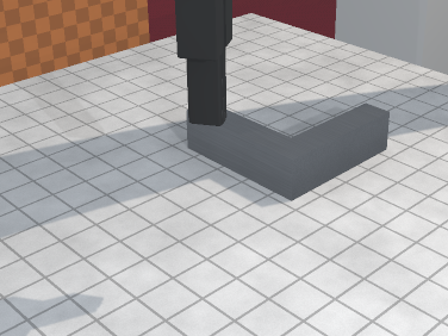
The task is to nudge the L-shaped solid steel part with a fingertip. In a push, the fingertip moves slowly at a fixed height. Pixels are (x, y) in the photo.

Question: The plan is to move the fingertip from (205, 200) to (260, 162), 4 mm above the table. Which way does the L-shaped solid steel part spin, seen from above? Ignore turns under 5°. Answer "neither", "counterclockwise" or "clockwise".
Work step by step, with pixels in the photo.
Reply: In the photo, it goes mostly right.
The center of mass is at (288, 146). Projected to the push's height, it's at (288, 161).
The push's line passes above the center of mass.
Pushing right, above the center of mass, turns it clockwise.
Answer: clockwise
